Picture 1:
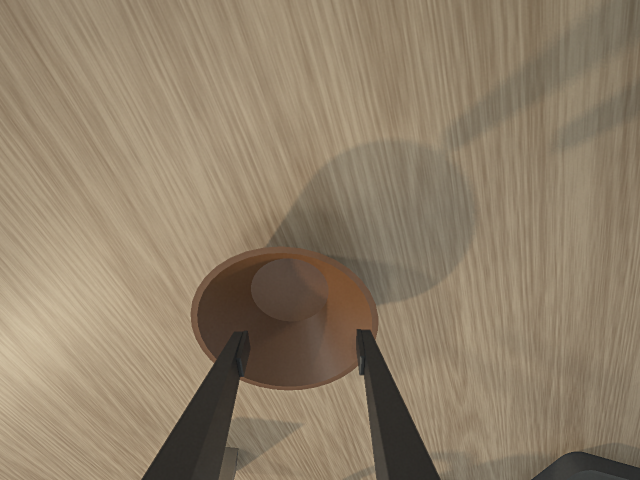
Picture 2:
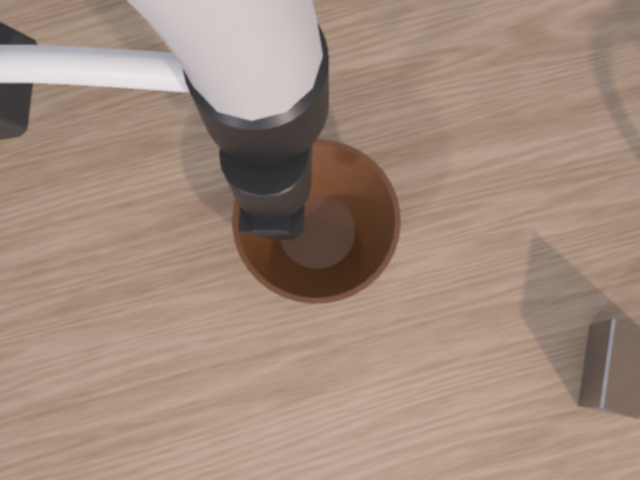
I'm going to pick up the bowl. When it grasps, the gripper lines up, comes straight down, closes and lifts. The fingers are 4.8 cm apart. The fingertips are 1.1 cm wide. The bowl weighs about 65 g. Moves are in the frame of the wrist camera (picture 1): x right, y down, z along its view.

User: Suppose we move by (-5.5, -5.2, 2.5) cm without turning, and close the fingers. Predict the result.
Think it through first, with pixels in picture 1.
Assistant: Open fingertips: (155, 226) and (246, 225)
Their height above the table: 1.7 cm
Way in: a finger hits the bowl at (243, 252).
Answer: A finger hits the bowl on the way in.

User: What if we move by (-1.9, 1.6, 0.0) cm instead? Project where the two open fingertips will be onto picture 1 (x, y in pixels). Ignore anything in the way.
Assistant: (207, 374) and (313, 372)

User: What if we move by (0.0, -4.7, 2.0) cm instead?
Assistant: (257, 235) and (351, 233)

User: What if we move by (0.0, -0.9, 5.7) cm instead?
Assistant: (268, 297) and (346, 296)

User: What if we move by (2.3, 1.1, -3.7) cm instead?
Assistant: (294, 404) and (435, 403)

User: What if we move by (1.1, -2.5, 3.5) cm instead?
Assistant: (282, 275) and (368, 273)

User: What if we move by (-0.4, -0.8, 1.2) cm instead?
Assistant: (246, 315) and (345, 314)

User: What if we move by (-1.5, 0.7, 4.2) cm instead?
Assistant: (238, 330) and (321, 328)

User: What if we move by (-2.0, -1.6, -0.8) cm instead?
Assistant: (199, 306) and (312, 304)
